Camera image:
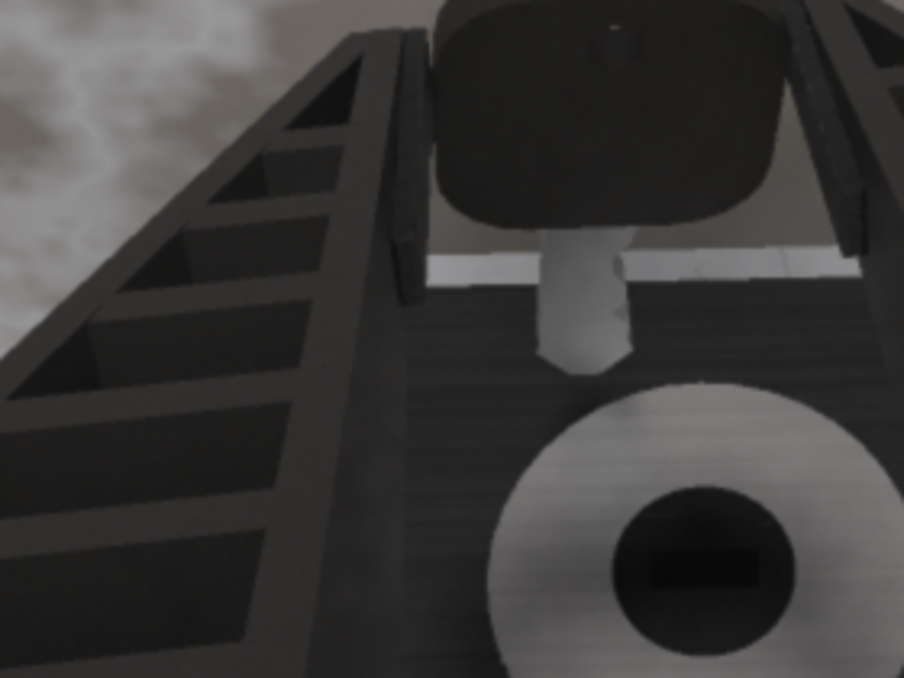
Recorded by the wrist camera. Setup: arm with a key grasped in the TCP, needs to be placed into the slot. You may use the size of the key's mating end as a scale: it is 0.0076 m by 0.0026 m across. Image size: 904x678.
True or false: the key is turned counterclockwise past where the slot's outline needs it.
True
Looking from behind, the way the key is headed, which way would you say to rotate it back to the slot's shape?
Clockwise.
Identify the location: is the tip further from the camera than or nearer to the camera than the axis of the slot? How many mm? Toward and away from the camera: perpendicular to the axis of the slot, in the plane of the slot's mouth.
Further, 17.4 mm
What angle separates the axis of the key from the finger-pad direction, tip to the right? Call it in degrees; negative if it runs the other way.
-7
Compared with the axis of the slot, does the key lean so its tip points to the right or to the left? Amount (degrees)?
Left, 7°
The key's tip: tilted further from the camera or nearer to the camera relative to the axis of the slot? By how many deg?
0°
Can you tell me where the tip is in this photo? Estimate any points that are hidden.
(584,360)
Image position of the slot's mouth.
(703,569)
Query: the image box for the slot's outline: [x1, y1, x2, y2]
[649, 549, 759, 589]
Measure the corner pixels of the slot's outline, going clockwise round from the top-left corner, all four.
(649,551), (757,549), (759,587), (649,589)
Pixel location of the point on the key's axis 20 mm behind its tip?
(598,200)
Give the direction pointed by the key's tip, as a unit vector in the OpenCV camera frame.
[-0.08, 0.72, 0.69]
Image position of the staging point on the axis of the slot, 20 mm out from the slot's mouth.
(696,420)
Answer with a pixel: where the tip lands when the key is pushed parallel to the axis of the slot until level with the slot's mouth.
(586,377)
